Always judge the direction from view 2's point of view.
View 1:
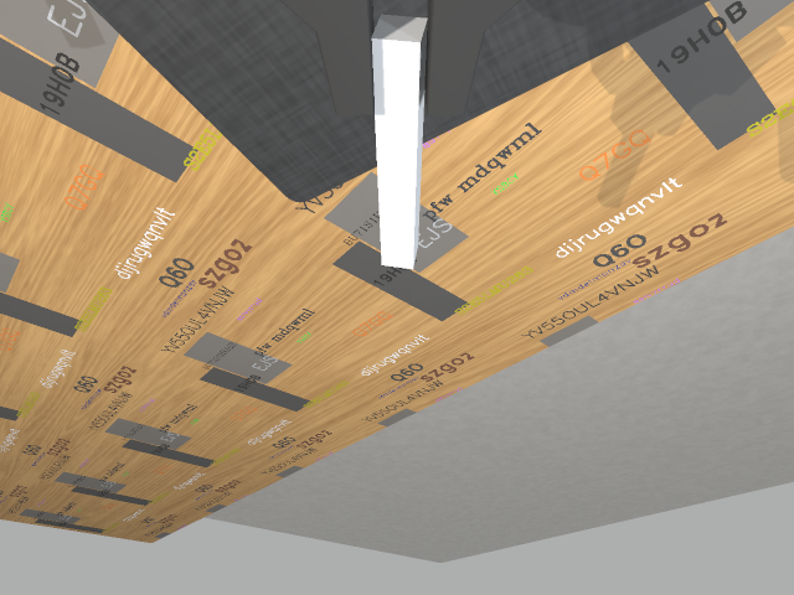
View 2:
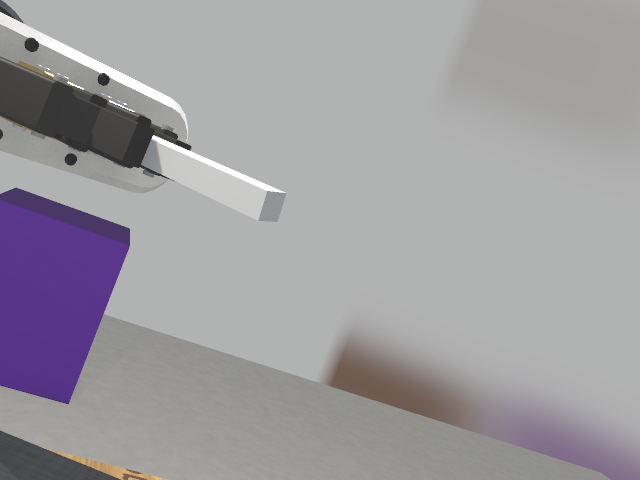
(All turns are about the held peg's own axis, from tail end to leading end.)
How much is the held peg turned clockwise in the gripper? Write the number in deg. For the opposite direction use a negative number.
-10
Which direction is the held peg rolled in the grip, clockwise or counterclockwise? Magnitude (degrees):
counterclockwise, 10°
